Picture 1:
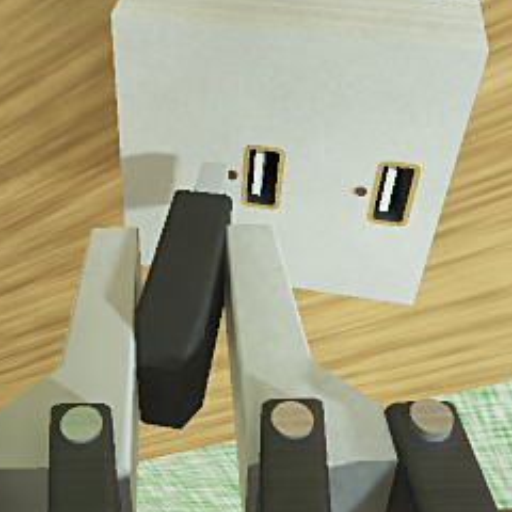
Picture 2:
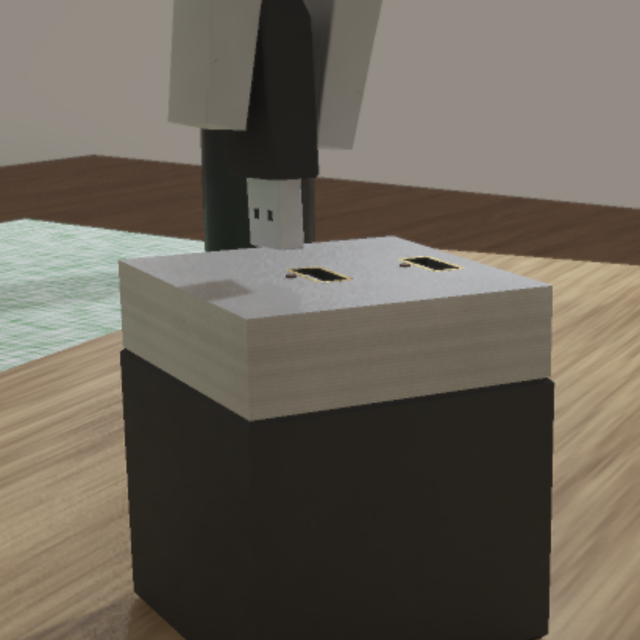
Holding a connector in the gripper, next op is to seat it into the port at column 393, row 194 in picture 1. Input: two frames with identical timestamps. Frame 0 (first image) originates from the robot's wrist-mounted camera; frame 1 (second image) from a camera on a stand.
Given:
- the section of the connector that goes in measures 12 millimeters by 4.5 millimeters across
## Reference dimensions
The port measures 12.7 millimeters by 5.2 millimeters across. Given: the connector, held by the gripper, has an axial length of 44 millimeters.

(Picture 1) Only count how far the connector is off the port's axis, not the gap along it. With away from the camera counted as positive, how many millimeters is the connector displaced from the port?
-1.2 mm
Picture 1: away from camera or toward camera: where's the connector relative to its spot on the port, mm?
toward camera, 1.2 mm
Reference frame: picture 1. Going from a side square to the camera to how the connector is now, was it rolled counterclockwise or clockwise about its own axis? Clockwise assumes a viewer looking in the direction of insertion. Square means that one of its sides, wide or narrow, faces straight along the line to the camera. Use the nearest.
counterclockwise
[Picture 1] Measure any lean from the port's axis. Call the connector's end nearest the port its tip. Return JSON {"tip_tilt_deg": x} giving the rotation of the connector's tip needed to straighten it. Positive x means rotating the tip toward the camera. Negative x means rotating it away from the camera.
{"tip_tilt_deg": 4}
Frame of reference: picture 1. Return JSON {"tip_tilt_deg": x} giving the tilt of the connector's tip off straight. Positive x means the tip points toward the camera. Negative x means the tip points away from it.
{"tip_tilt_deg": -4}
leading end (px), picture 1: [215, 189]
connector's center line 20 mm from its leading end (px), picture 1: [194, 269]
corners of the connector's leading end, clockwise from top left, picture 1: [202, 160], [229, 163], [227, 217], [202, 215]
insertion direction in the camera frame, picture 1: [0.20, -0.64, 0.74]
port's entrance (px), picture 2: [430, 263]
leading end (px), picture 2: [277, 246]
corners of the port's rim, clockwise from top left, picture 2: [401, 259], [425, 257], [460, 268], [435, 270]
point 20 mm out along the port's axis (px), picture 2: [430, 153]
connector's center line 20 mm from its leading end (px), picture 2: [270, 128]
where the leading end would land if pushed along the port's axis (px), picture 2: [278, 277]
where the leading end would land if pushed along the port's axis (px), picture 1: [220, 169]
